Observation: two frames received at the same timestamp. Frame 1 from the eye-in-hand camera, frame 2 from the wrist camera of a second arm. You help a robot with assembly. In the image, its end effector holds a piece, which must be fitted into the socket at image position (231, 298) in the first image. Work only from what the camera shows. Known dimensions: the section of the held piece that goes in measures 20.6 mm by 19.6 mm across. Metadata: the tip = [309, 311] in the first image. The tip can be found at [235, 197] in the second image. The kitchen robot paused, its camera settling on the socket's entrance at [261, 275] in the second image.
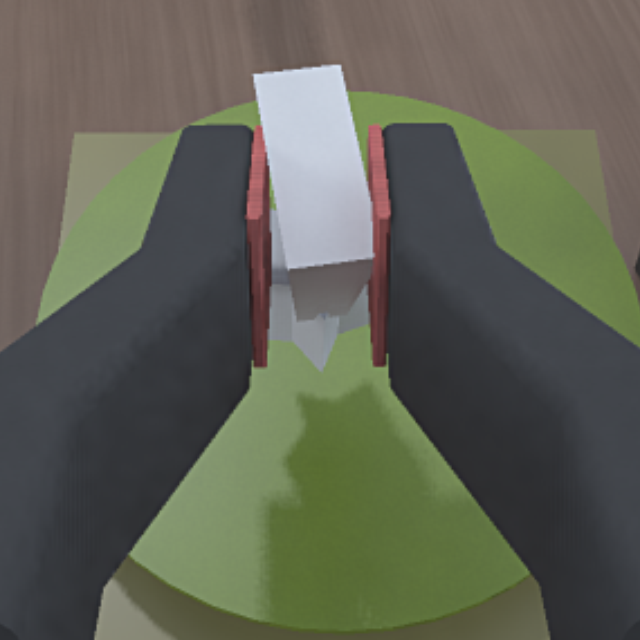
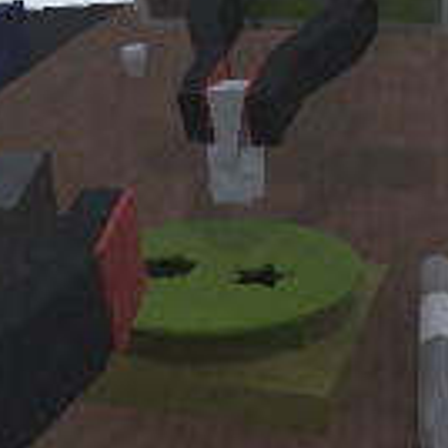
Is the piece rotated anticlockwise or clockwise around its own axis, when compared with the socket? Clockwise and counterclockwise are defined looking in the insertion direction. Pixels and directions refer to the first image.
Anticlockwise

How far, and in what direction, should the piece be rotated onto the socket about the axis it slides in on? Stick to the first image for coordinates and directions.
9 degrees clockwise

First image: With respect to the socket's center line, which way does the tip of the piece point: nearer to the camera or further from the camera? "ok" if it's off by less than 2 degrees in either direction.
Further

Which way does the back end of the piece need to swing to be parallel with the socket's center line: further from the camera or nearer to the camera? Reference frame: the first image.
Further

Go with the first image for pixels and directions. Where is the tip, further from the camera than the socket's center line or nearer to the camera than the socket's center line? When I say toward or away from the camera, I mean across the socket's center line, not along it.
Nearer

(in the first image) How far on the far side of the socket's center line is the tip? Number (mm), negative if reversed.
-17

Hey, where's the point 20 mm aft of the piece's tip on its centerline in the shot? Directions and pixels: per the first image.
[312, 246]

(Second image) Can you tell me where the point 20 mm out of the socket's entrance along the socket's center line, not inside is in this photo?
[259, 221]

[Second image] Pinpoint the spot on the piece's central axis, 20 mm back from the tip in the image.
[233, 143]

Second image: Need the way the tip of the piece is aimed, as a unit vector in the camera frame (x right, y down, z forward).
[0.00, 0.95, 0.32]

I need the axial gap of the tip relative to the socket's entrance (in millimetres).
23

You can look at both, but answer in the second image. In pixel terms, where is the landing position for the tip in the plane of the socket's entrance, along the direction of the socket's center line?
[237, 256]

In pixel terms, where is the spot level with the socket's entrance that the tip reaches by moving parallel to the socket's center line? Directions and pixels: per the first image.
[311, 377]
